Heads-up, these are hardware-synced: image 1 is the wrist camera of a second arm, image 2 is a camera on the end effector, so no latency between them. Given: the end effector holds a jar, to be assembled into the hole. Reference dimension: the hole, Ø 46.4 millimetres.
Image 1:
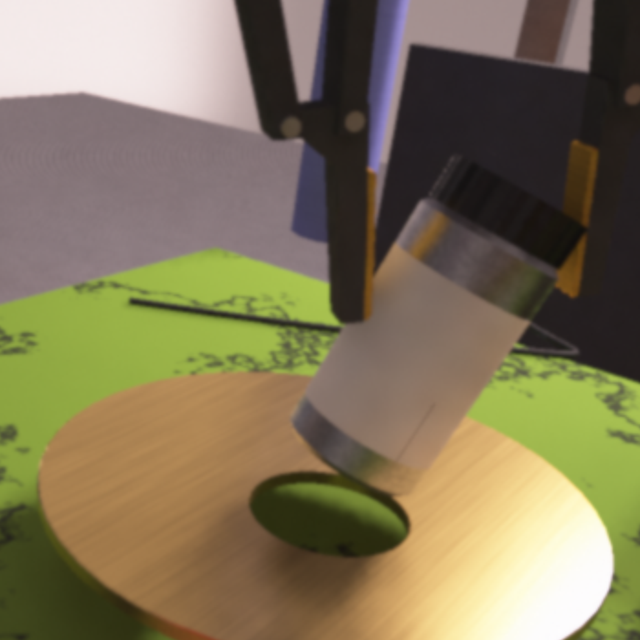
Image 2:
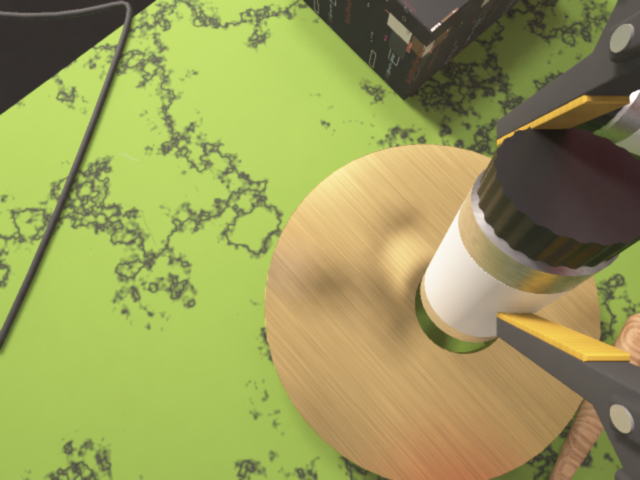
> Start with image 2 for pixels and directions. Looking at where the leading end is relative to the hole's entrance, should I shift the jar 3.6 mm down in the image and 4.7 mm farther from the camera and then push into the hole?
Not yet. Swing the jar's rear end 23° down in the image and 4° farther from the camera, pivoting on its leading end. Then make that move, and guide it straight in.
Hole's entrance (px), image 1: (329, 511)
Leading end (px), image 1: (348, 457)
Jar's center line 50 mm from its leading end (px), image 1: (446, 304)
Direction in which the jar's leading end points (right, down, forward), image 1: [-0.47, 0.82, 0.34]
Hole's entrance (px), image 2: (461, 305)
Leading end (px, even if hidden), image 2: (464, 298)
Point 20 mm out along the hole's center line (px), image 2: (478, 308)
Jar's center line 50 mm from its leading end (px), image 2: (513, 244)
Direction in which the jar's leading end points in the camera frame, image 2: [0.02, 0.53, 0.85]
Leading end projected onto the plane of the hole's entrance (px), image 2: (452, 296)
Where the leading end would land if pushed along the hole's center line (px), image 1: (339, 503)
